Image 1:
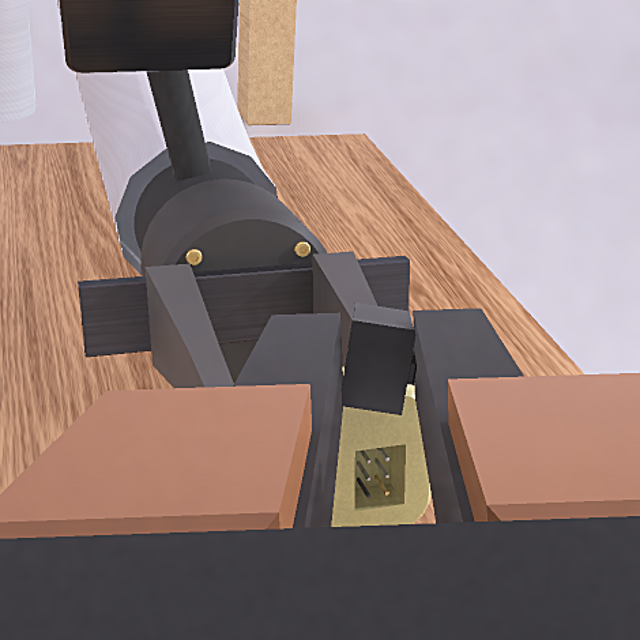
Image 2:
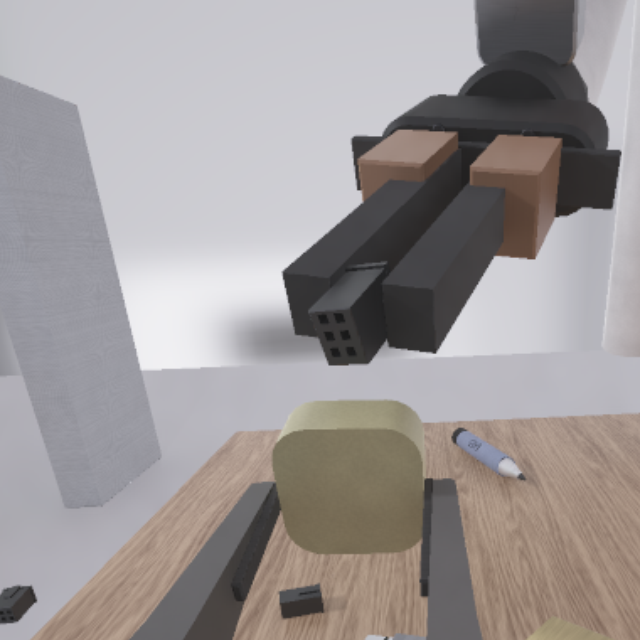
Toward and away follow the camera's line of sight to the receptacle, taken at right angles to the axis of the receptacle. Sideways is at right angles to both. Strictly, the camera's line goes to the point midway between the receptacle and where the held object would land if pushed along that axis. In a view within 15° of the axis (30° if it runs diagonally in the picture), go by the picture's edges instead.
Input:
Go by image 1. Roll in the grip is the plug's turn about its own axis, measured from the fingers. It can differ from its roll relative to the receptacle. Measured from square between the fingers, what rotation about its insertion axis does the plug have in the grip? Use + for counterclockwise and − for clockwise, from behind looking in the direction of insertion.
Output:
-11°
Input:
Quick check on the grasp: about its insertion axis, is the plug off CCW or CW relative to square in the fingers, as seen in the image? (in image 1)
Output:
CW
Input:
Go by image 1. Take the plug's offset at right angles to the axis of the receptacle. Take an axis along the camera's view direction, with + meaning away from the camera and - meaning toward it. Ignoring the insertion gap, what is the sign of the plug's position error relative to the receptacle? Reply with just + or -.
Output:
-
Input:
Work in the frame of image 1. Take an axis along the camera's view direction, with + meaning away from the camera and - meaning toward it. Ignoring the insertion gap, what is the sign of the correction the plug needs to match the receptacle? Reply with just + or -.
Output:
+
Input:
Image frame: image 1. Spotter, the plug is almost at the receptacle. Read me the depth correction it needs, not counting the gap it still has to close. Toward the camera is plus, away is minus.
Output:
-29 mm
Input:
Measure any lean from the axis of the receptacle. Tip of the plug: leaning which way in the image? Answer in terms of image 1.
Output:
Right
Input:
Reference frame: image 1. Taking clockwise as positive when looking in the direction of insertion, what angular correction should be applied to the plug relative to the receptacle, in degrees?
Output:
-10°
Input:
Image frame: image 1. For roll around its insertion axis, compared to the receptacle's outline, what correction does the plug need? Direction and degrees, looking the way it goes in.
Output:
Counterclockwise 10°
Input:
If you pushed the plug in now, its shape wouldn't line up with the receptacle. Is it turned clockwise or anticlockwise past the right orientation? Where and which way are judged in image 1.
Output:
It's turned clockwise past it.
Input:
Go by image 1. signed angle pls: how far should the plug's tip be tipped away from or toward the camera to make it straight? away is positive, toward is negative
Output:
-18°
